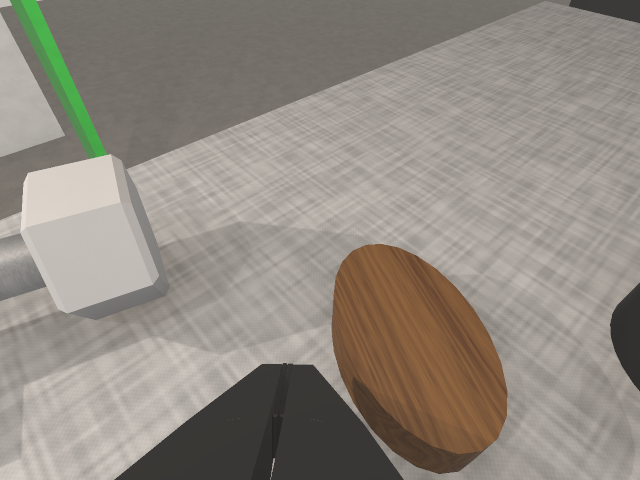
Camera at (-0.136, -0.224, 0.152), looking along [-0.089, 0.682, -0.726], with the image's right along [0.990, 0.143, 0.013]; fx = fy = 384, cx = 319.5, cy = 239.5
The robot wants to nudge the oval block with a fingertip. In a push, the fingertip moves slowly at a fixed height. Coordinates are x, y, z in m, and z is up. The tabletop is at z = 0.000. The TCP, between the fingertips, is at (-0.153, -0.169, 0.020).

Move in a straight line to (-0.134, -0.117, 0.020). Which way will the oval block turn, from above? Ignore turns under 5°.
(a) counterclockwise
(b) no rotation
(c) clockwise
c

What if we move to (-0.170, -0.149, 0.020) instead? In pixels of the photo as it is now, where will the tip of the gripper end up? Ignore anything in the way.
(256, 326)

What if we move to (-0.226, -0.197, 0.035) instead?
(21, 415)
